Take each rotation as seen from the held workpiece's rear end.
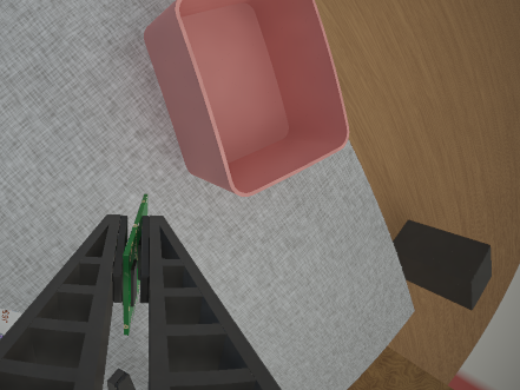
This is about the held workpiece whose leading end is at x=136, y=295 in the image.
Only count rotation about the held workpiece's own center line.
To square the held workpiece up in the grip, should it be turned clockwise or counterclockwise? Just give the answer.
Counterclockwise
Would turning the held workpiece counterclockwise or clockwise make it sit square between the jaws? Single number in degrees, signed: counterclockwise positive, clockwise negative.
7
